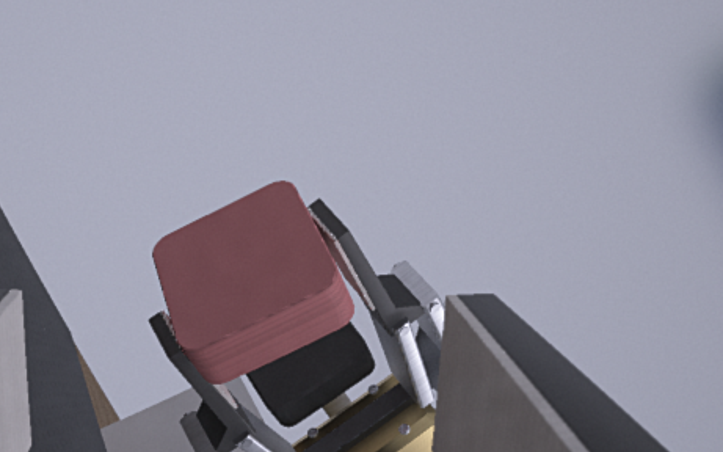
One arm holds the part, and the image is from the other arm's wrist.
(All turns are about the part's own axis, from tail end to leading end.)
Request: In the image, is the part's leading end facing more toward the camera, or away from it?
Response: Toward
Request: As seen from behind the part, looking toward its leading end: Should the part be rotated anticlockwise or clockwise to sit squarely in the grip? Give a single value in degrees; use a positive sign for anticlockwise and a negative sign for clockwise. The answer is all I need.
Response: -10
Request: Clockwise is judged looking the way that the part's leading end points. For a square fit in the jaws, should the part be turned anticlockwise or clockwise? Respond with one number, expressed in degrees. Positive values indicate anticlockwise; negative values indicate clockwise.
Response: -10
